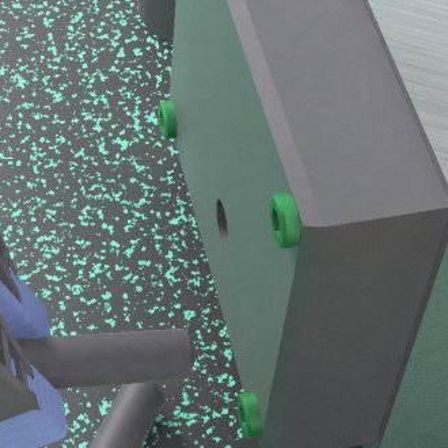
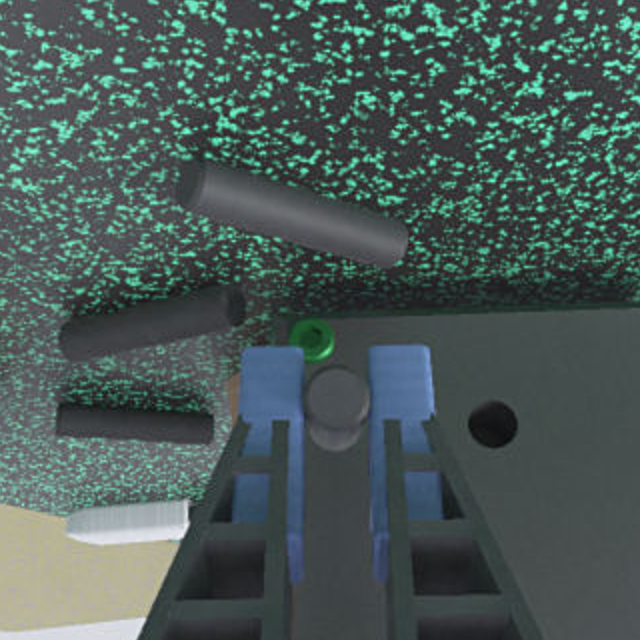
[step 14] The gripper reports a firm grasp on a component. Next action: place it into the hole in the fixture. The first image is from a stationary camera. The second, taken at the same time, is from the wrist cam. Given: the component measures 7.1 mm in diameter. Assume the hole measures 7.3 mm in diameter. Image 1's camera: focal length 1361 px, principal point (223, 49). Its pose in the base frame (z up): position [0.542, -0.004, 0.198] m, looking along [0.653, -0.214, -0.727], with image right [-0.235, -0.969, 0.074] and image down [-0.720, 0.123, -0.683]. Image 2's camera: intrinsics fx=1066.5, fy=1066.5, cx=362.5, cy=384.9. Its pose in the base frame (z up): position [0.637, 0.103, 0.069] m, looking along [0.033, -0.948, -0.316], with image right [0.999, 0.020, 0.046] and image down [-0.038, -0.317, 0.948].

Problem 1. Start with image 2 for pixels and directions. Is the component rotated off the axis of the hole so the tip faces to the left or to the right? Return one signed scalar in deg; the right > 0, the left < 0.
-3
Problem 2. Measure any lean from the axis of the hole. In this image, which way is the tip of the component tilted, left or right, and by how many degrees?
Left, 3 degrees
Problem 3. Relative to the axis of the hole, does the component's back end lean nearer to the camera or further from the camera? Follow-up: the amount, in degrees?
Nearer, 11 degrees
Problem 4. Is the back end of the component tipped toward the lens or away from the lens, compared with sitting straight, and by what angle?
Toward the lens, 11°
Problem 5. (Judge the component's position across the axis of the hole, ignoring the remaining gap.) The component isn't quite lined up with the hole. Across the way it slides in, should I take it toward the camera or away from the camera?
away
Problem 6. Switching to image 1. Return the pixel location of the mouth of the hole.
(221, 222)
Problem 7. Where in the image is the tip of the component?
(187, 353)
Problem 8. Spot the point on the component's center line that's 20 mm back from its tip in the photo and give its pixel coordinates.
(48, 363)
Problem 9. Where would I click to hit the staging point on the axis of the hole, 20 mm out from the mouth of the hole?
(94, 241)
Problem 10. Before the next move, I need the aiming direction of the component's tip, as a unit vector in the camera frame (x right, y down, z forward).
[0.94, 0.01, 0.35]
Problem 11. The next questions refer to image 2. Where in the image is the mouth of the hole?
(492, 424)
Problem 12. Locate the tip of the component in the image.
(335, 424)
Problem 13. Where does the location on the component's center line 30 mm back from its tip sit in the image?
(336, 399)
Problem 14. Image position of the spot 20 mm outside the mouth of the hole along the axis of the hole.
(514, 379)
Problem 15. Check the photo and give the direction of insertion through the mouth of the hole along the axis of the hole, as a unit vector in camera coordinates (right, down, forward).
[-0.02, 0.32, 0.95]
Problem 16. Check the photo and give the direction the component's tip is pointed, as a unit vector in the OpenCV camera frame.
[-0.03, 0.12, 0.99]
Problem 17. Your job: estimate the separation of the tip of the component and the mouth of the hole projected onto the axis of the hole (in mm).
10.8 mm
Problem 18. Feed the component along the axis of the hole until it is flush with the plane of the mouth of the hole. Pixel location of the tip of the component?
(335, 445)
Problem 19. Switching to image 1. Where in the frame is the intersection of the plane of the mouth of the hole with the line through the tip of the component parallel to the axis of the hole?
(260, 341)
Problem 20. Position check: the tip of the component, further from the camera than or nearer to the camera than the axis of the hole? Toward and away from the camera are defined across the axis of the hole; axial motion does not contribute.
Nearer
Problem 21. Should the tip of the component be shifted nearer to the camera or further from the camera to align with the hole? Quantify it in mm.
Further, 14.2 mm
